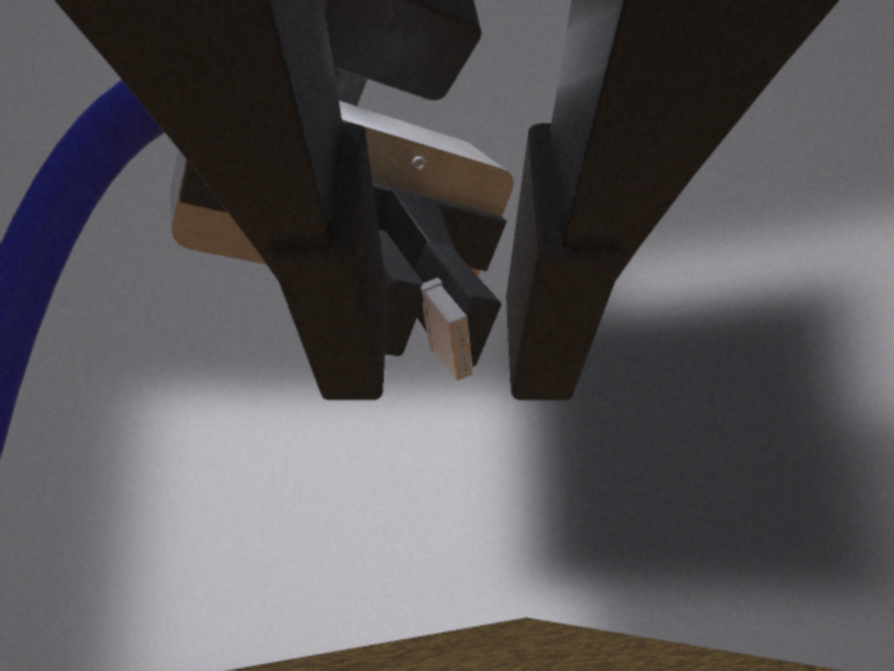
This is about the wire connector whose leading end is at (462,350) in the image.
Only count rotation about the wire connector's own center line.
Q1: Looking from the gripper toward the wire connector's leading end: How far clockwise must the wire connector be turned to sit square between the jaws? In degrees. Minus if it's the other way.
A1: -31
